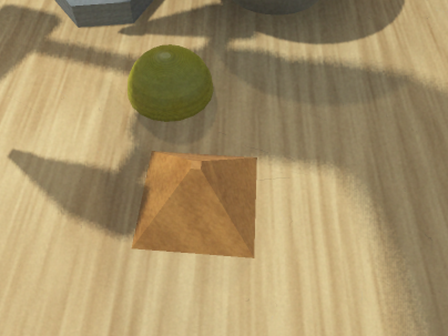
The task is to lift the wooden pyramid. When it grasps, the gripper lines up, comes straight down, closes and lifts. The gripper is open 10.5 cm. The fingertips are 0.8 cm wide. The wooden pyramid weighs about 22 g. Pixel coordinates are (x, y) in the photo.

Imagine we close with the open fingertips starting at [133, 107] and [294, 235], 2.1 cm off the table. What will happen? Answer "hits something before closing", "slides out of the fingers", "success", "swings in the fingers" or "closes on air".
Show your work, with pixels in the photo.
Way in: clear.
The fingers overlap it by 0.8 cm from their tips.
They meet a corner or a slope.
That's too steep for friction to hold.
Answer: slides out of the fingers
